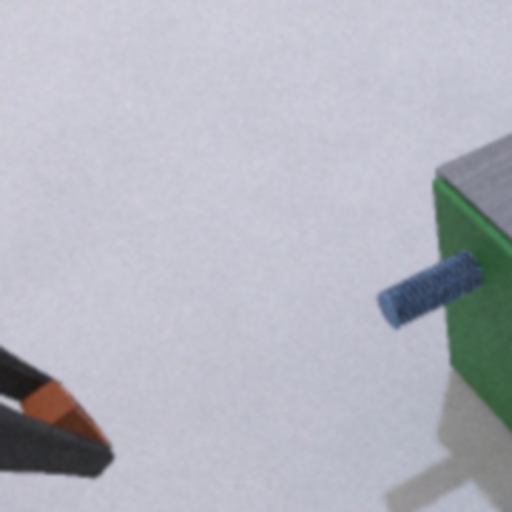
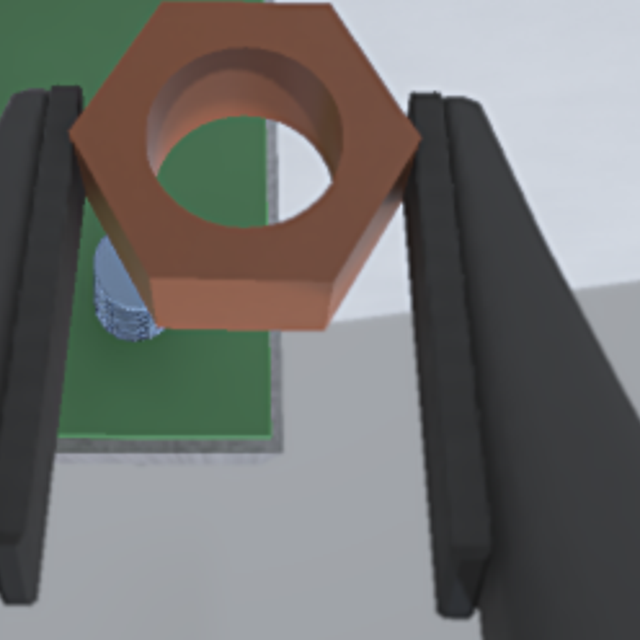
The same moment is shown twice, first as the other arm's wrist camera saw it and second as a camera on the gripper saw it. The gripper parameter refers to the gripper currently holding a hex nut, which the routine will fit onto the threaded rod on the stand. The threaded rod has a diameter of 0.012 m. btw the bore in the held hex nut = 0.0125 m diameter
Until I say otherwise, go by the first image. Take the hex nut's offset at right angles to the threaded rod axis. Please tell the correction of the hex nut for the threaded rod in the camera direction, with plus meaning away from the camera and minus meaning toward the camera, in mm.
+4 mm
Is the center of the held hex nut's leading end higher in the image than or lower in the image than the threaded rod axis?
higher
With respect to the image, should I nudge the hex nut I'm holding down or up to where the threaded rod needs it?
down
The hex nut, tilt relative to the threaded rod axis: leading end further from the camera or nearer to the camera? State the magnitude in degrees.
3° nearer
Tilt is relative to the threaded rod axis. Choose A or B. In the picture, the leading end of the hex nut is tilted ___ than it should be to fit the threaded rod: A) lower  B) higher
B
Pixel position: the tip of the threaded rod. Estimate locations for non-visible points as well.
(387, 311)
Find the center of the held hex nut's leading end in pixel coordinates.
(85, 413)
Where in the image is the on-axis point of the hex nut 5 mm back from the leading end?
(67, 425)
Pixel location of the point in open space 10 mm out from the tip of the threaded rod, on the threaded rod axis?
(356, 326)
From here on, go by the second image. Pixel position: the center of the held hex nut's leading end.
(243, 197)
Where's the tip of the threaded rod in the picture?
(140, 264)
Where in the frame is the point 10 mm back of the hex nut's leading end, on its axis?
(244, 136)
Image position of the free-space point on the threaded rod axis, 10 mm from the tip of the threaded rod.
(142, 248)
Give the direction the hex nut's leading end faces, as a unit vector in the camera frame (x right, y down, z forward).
[0.03, 0.43, 0.90]
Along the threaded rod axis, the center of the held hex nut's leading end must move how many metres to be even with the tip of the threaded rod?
0.083 m
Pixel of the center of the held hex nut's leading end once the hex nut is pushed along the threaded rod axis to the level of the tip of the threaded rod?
(179, 350)
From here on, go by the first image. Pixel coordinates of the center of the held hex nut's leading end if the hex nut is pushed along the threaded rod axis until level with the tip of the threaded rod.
(373, 273)
